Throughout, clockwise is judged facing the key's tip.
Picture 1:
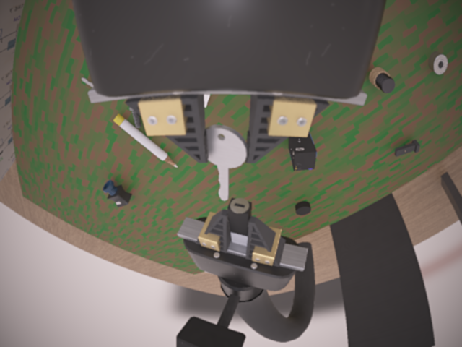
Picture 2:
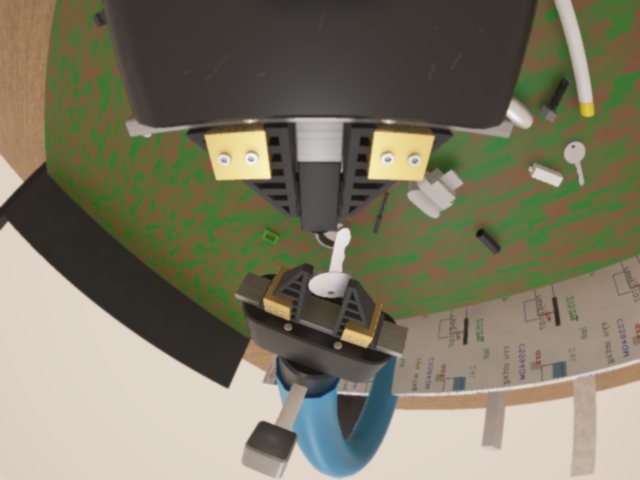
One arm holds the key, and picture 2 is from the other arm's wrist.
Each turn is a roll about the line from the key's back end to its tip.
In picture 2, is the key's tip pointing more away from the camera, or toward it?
toward
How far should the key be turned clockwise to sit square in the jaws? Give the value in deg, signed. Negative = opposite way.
19.8
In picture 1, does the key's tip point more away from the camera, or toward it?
away
